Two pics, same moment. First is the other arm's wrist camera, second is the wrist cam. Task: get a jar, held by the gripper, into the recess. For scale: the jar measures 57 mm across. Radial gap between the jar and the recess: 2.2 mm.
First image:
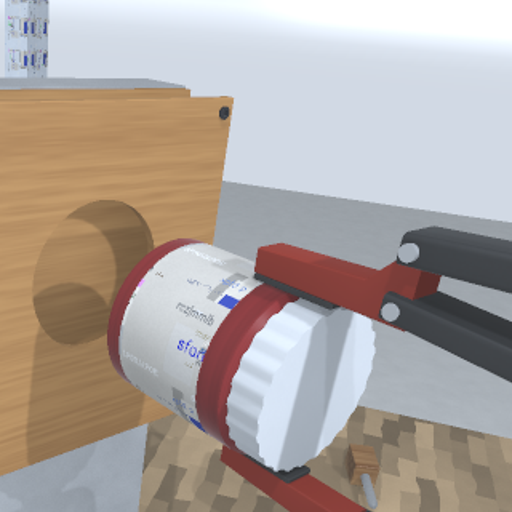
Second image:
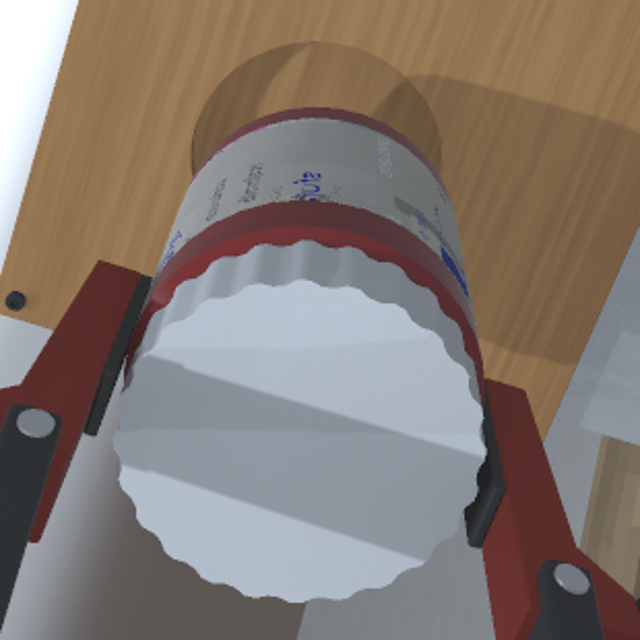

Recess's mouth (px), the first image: [97, 277]
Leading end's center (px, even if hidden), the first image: [165, 314]
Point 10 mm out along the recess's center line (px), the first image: [112, 285]
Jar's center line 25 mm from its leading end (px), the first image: [213, 338]
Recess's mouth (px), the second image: [316, 162]
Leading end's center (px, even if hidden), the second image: [317, 233]
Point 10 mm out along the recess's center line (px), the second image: [315, 179]
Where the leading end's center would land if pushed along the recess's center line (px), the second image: [323, 159]
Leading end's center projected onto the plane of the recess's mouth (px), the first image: [99, 280]
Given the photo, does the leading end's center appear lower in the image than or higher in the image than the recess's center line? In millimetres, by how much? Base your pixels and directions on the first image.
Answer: 0.5 mm lower
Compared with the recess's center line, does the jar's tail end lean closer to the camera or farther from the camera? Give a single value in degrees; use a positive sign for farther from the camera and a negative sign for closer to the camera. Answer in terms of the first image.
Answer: -0.1
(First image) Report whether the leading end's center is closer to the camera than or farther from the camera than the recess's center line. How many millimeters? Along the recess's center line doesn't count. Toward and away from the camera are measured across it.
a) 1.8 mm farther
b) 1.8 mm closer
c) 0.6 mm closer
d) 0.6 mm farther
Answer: a
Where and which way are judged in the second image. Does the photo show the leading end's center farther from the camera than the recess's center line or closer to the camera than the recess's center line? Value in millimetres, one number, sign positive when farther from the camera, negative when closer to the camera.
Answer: -1.0
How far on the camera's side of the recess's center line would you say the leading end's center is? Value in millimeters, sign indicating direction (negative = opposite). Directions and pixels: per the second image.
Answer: 1.0
